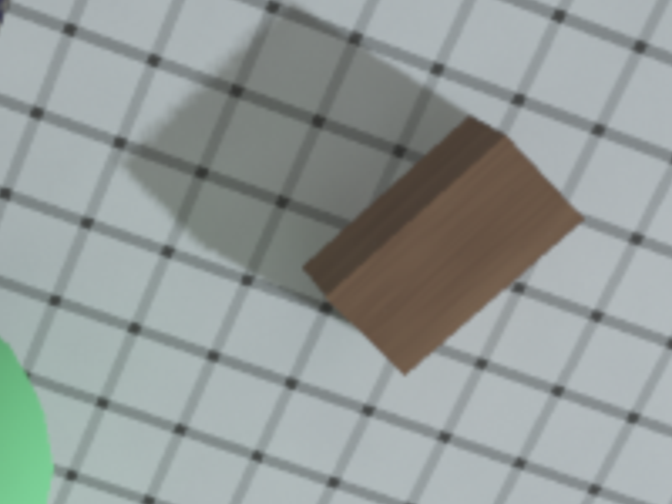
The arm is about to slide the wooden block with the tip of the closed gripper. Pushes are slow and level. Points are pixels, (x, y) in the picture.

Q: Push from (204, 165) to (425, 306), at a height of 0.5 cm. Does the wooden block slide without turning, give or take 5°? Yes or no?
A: No
